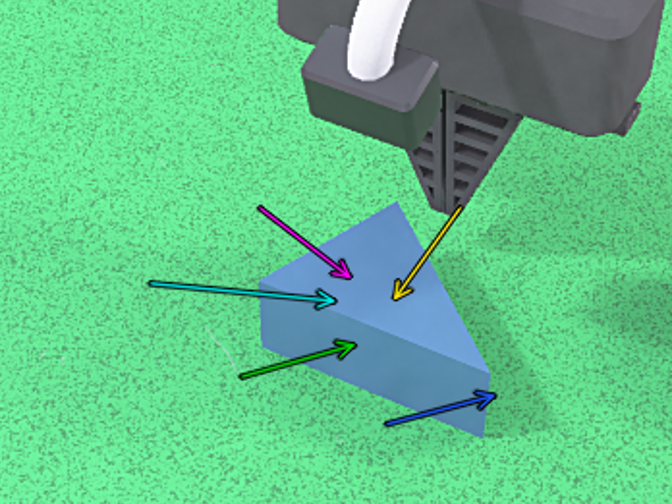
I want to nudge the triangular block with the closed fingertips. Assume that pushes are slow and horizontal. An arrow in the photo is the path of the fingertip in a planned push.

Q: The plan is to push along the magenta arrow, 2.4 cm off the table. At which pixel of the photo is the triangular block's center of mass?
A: [379, 315]

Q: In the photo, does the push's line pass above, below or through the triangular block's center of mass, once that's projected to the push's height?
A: Through it

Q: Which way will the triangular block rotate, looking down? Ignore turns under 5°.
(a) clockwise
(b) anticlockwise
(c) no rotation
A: c
